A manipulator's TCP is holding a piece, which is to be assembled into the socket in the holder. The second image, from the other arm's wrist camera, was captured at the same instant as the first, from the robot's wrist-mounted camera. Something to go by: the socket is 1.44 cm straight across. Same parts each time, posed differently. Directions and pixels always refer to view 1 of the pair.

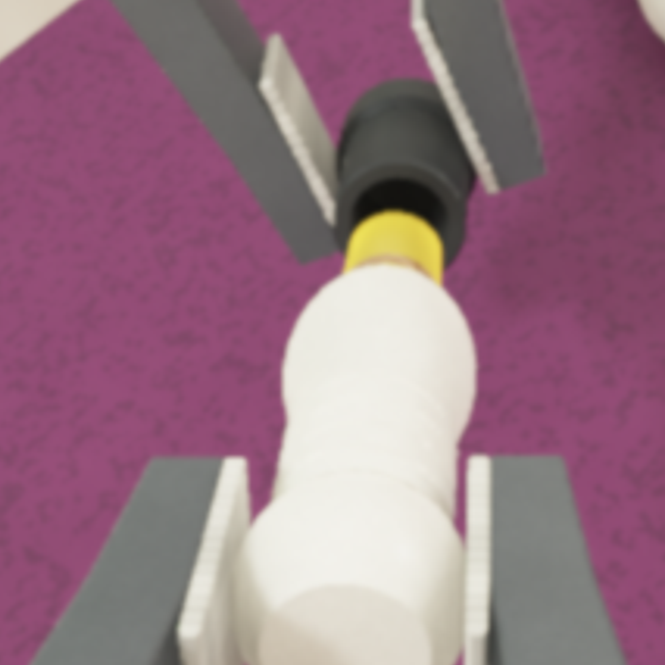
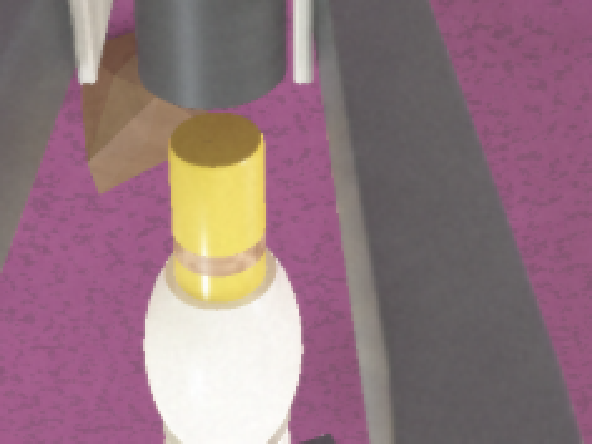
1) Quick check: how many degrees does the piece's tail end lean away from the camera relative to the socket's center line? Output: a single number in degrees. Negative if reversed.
0
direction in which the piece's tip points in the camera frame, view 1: [-0.01, -0.49, 0.87]

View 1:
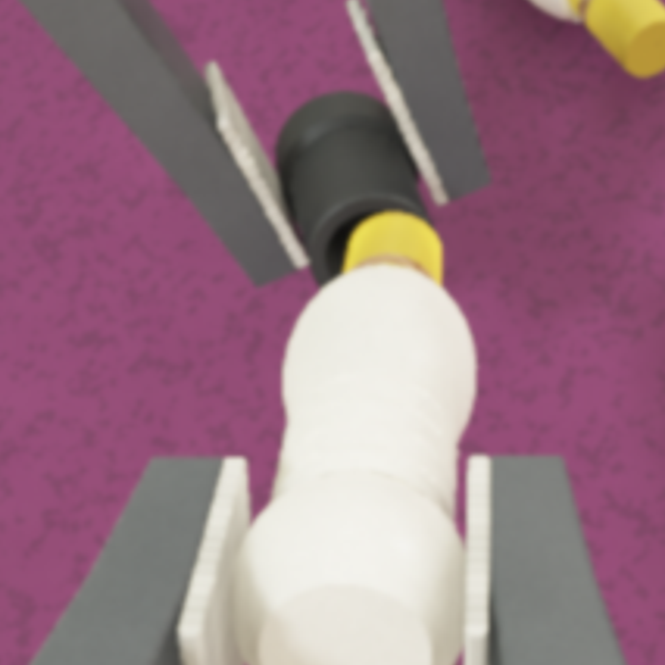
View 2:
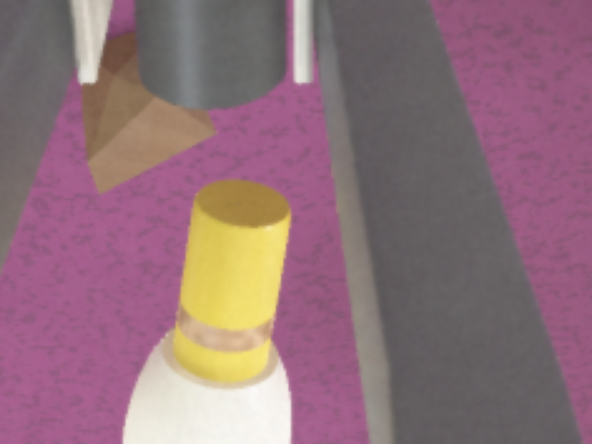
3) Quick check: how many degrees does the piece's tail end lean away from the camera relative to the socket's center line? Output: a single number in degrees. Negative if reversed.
-9
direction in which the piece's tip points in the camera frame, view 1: [-0.01, -0.49, 0.87]

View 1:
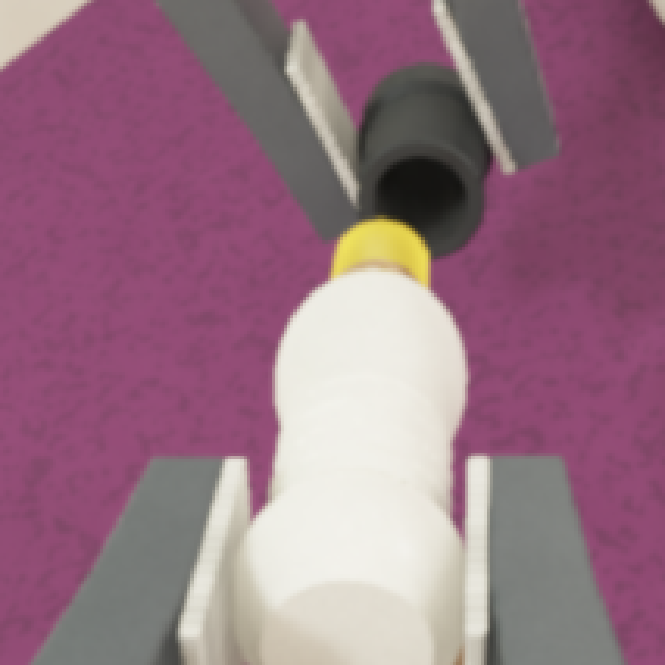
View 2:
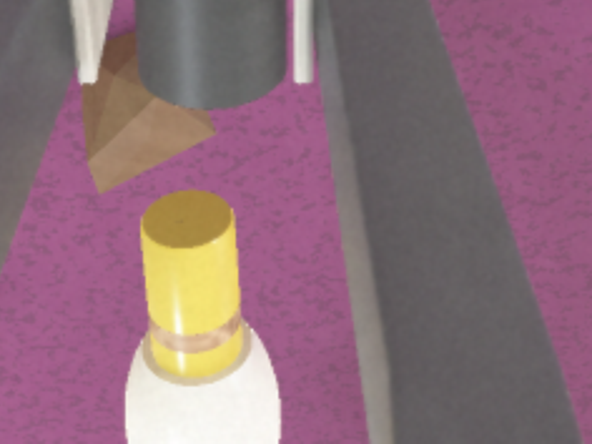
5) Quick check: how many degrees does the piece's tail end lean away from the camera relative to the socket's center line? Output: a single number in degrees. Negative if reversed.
-1
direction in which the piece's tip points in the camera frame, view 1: [-0.03, -0.48, 0.88]
